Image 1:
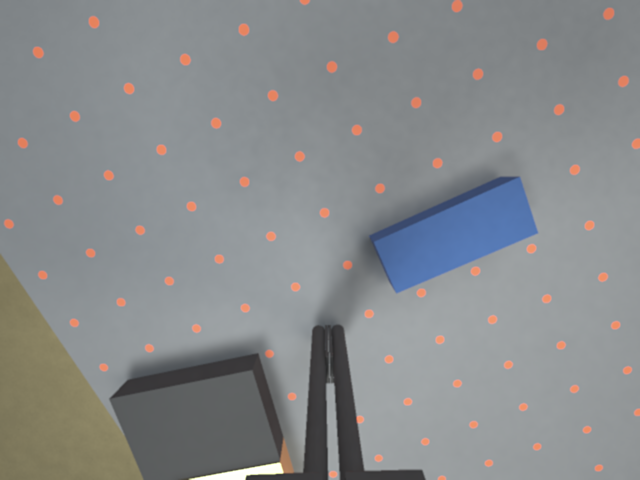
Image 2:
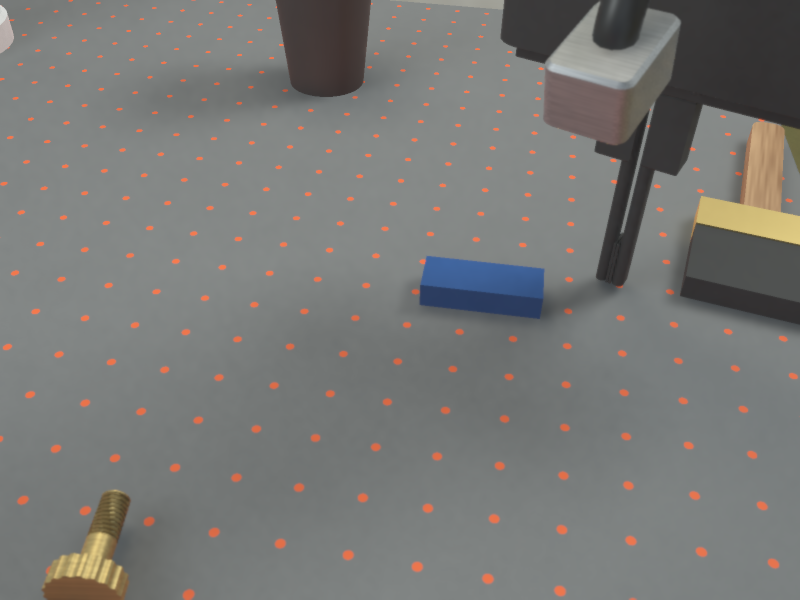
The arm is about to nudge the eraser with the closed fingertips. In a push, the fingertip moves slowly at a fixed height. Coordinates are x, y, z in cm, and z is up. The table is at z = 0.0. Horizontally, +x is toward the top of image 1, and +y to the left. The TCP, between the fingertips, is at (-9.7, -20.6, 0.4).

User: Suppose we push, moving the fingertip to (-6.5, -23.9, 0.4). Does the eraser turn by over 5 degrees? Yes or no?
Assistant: No

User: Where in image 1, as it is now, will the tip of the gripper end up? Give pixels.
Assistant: (412, 263)
